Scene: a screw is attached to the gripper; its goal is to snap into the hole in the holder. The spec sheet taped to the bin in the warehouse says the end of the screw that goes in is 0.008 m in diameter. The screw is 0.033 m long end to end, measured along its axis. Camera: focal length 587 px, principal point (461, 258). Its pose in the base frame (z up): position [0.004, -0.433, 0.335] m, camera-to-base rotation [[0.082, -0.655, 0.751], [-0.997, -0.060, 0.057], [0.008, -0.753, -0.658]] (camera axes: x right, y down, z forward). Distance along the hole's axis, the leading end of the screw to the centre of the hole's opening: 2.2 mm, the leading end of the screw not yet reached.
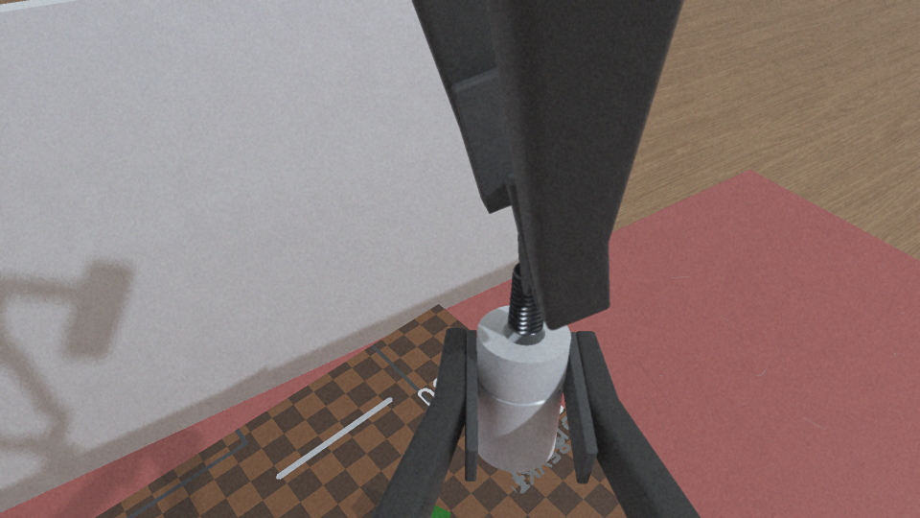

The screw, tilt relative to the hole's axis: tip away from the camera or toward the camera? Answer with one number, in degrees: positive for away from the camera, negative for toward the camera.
3
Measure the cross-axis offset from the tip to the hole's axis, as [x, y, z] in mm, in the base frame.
[0.3, 0.1, 0.0]
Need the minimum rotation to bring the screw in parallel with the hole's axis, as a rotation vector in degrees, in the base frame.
[-1, 4, 0]
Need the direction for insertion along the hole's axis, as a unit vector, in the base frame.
[-0.18, 0.00, -0.98]
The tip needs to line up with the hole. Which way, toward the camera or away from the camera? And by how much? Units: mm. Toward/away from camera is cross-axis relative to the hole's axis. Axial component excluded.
0 mm
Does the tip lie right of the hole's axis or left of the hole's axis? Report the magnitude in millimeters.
0 mm
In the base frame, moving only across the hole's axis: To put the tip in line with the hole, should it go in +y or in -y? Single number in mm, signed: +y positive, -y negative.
0
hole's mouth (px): (523, 331)
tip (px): (525, 324)
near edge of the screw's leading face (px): (524, 336)
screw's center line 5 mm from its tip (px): (527, 306)
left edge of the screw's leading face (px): (507, 322)
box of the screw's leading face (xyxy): [507, 313, 542, 336]
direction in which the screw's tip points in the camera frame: [-0.04, 0.82, 0.57]
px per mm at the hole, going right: 4.6
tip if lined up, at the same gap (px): (524, 324)
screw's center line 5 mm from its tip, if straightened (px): (527, 305)
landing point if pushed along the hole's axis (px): (524, 332)
